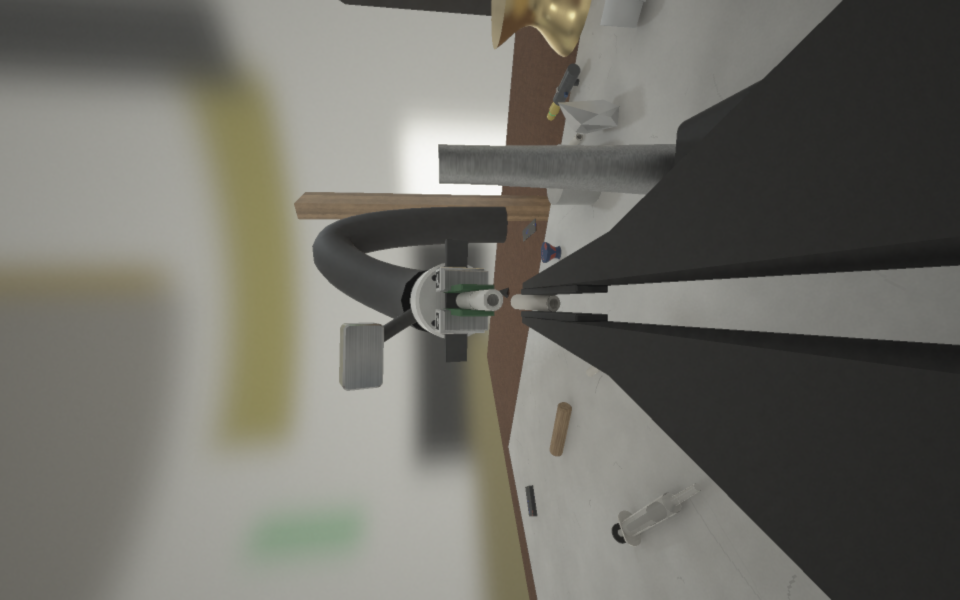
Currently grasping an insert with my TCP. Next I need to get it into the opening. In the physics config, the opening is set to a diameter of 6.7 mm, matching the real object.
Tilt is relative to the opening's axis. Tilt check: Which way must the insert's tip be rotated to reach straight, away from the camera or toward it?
The tip must be rotated 8° away from the camera.

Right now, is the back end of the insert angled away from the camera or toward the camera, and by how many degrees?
Away from the camera, 8 degrees

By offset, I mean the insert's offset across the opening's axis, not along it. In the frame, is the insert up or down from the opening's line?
It's down from the line in the frame.
